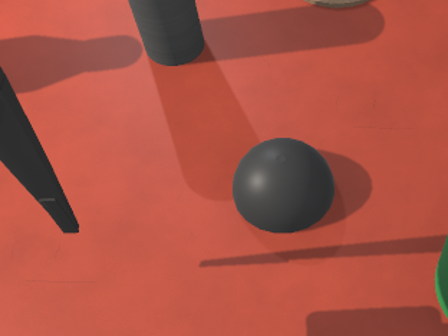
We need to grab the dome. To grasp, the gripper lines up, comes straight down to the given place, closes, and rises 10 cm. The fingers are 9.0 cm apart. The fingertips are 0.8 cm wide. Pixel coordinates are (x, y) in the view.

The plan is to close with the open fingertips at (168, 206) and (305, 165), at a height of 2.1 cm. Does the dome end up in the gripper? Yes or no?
No
